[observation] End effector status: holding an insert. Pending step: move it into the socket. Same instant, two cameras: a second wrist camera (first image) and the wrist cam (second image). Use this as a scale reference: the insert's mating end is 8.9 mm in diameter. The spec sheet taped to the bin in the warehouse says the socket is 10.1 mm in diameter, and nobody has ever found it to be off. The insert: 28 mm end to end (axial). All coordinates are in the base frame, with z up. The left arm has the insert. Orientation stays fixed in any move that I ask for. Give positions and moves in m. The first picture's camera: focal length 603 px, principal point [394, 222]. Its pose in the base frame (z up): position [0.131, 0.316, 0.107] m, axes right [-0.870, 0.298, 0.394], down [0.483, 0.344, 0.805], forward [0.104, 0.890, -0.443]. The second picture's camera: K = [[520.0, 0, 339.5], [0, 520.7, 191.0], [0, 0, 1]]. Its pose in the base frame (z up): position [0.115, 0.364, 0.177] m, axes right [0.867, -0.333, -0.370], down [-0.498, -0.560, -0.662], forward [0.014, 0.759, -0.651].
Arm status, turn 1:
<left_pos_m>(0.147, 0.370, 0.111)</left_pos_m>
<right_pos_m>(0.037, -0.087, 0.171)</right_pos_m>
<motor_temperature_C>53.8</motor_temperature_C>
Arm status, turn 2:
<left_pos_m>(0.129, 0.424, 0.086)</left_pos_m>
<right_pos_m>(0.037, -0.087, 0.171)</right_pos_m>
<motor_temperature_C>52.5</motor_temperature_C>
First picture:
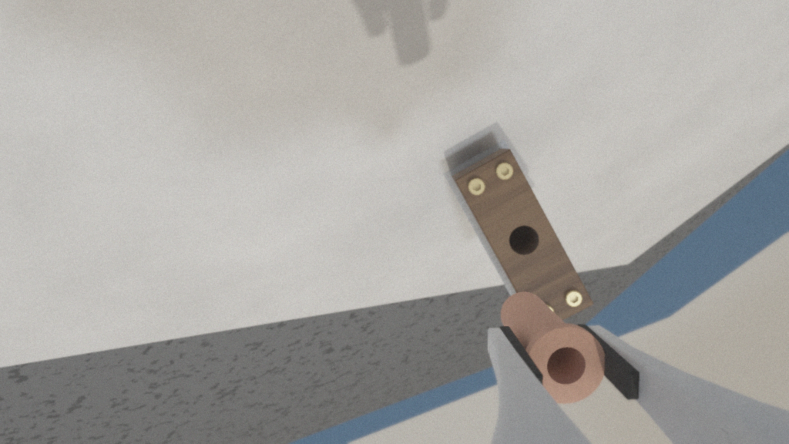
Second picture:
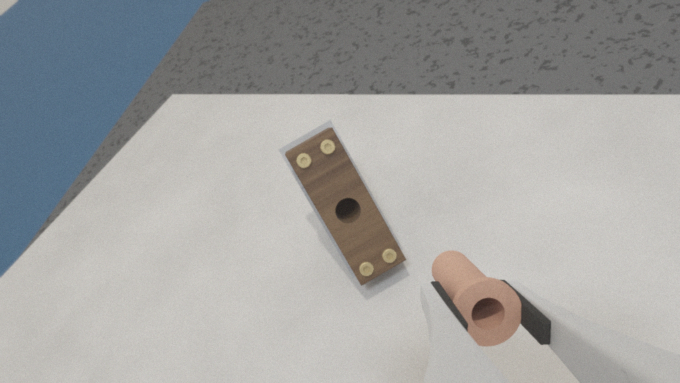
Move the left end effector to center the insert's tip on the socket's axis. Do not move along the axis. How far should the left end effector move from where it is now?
(-0.013, 0.004, 0.006)
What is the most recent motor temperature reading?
52.5 C
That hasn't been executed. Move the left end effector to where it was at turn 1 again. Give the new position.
(0.147, 0.370, 0.111)
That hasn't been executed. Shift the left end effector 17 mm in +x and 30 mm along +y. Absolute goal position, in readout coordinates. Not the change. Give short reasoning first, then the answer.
Now at (0.129, 0.424, 0.086)
Move by (0.017, 0.030, 0.000)
x: 0.129 + 0.017 = 0.146
y: 0.424 + 0.030 = 0.454
z: 0.086 + 0.000 = 0.086
Final answer: (0.146, 0.454, 0.086)
